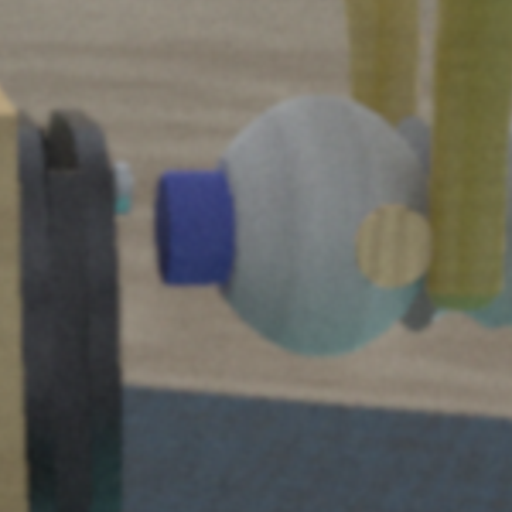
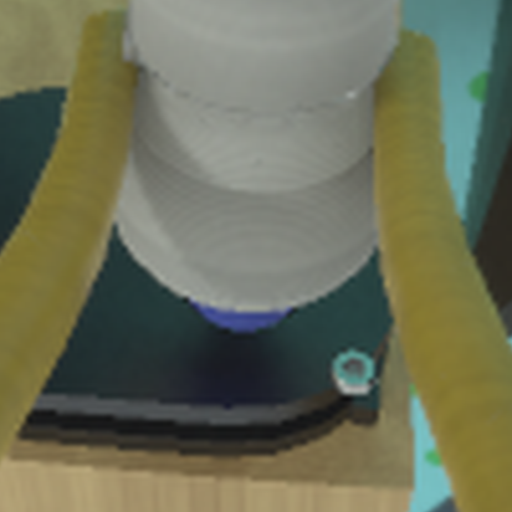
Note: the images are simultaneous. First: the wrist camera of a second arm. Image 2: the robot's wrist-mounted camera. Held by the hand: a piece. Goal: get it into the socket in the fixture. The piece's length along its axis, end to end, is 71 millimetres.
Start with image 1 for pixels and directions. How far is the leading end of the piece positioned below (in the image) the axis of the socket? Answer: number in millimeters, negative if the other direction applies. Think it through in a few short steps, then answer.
Tip at (161, 229), socket at (100, 288)
Gap along the axis ≈ 6.9 mm
Pushed straight in, it lands at (99, 230)
Its miss has a component of 57.1 px up in the image
Scale that way ≈ 9.08 px/mm
Offset = 57.1 / 9.08 = 6.3 mm
Answer: -6.3
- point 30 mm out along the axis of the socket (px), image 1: (359, 280)
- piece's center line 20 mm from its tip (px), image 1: (335, 225)
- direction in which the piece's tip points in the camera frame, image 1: [-0.96, 0.03, -0.29]
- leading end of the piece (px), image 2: (243, 286)
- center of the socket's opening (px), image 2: (243, 281)
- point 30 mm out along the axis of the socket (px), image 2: (256, 95)
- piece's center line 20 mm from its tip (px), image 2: (252, 161)
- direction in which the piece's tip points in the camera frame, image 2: [0.00, 0.74, 0.67]
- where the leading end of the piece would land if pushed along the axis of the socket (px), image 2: (240, 324)
